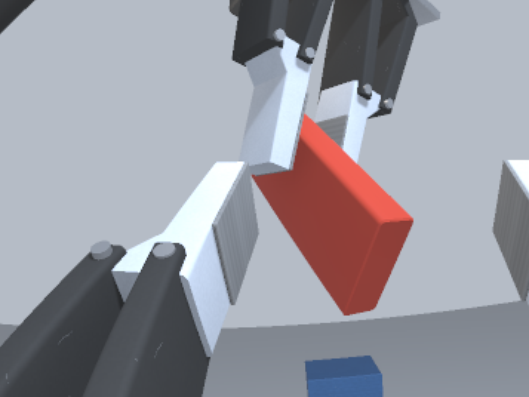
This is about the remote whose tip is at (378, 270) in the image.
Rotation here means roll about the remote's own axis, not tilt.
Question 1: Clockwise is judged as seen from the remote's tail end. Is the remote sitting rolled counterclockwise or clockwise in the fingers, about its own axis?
Clockwise
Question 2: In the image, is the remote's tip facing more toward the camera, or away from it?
Toward
